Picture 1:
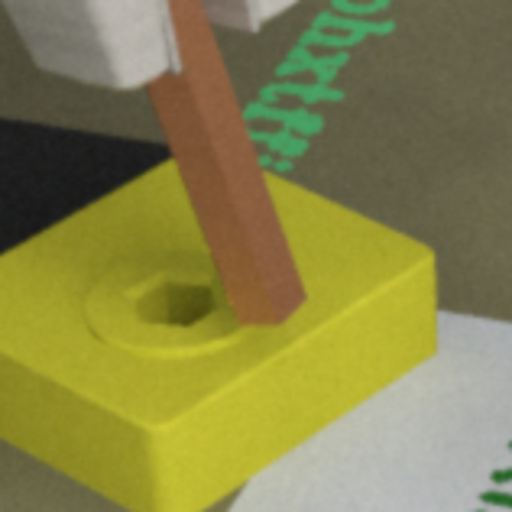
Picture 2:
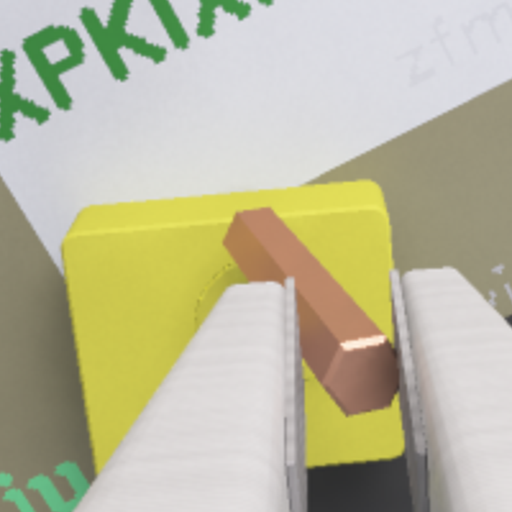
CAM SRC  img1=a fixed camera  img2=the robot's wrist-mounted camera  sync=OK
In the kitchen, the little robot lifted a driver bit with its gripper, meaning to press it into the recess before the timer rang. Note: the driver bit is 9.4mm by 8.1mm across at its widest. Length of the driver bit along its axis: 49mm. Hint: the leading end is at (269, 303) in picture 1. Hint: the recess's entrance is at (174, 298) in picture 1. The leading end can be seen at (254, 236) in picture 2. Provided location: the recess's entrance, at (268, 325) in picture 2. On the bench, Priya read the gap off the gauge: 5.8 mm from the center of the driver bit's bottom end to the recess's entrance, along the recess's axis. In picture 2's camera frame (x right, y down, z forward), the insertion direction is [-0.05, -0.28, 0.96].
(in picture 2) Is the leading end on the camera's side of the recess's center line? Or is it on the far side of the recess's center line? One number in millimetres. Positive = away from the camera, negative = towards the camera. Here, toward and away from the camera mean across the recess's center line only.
-15.3

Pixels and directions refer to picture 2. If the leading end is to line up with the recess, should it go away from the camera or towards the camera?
away

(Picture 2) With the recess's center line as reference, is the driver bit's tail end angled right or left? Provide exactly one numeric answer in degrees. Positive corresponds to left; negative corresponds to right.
-15

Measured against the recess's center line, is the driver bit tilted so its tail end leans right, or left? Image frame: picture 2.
right

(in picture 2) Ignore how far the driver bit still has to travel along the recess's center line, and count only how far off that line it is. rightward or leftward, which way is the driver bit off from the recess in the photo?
leftward

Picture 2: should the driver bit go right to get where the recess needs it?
yes
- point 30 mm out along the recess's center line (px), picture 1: (150, 68)
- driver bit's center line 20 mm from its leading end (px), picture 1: (220, 171)
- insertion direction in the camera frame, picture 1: [0.01, 0.77, 0.64]
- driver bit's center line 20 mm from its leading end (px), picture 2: (292, 284)
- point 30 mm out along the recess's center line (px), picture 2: (264, 418)
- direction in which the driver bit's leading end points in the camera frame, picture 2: [-0.31, -0.27, 0.91]
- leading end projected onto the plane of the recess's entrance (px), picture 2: (255, 223)
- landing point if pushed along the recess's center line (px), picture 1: (273, 346)
